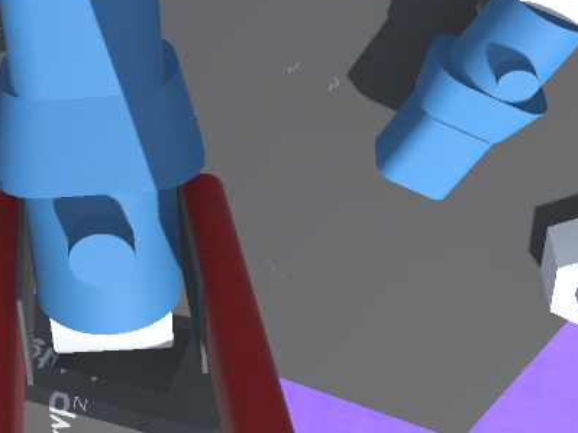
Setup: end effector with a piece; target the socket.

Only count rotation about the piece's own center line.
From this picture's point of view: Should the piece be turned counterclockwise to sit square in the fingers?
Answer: Yes
